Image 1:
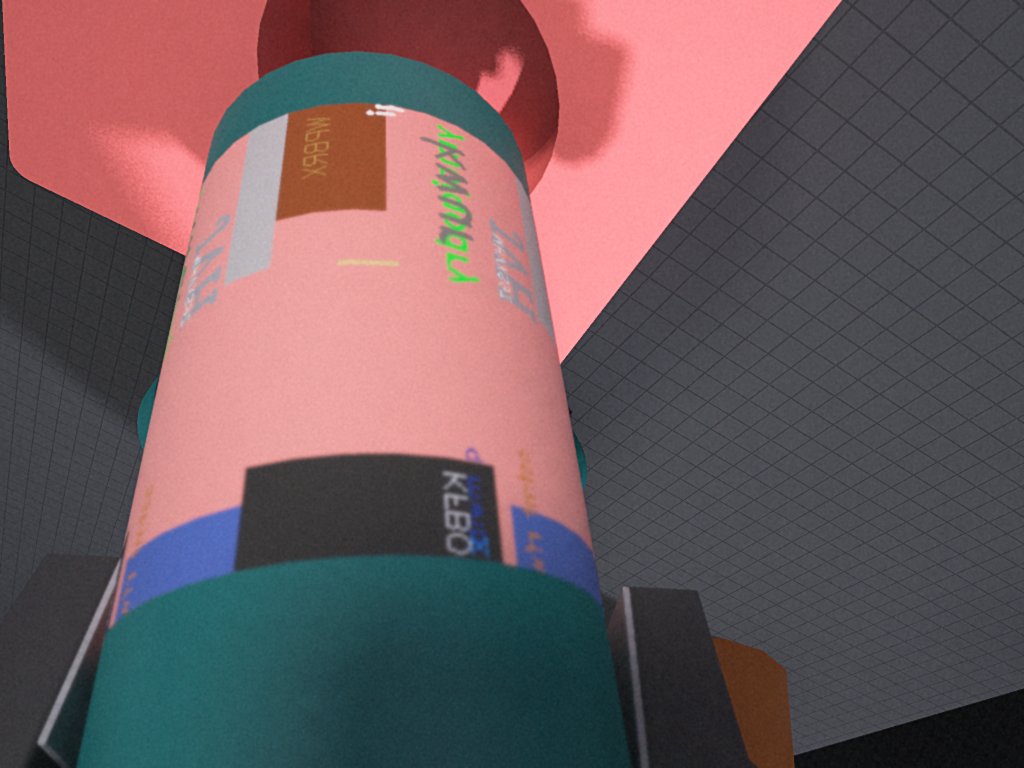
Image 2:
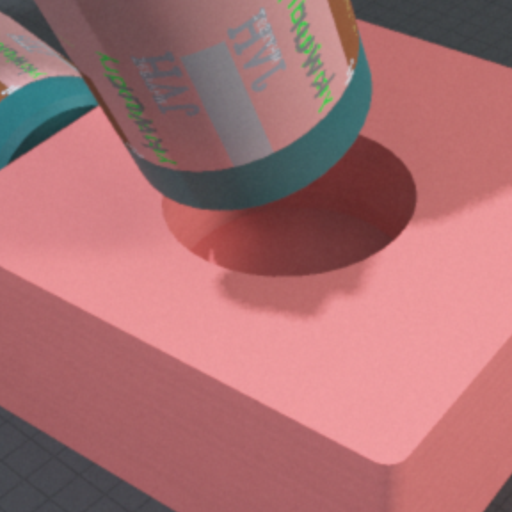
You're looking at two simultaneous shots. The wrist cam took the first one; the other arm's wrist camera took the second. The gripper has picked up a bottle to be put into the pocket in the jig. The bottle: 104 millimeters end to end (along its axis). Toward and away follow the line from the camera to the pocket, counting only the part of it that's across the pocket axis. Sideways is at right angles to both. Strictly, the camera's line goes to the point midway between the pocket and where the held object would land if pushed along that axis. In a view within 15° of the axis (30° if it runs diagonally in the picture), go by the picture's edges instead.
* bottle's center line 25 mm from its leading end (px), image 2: (210, 21)
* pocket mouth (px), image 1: (406, 104)
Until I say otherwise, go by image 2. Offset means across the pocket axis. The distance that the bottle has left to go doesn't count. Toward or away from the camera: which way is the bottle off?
Away from the camera
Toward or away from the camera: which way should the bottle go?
Toward the camera
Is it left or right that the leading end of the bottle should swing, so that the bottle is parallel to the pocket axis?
left
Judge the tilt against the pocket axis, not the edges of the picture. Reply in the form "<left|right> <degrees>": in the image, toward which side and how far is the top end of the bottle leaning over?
left 14
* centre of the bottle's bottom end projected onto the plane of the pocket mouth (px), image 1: (405, 141)
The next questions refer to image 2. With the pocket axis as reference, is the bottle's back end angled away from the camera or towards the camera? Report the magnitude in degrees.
towards, 14°
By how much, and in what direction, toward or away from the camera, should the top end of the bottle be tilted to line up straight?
14° away from the camera
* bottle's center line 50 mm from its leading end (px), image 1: (371, 456)
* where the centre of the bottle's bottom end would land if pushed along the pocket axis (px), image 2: (258, 189)
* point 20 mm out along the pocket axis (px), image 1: (368, 157)
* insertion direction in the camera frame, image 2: [0.03, 0.69, 0.72]
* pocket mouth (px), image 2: (289, 194)
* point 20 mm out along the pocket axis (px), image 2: (285, 110)
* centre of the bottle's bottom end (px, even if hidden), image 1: (373, 190)
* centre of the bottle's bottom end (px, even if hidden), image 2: (252, 115)
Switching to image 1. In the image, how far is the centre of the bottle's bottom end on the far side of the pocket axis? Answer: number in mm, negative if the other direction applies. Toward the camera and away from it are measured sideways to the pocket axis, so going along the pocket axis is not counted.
6.0
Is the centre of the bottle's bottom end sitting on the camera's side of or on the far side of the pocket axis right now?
far side
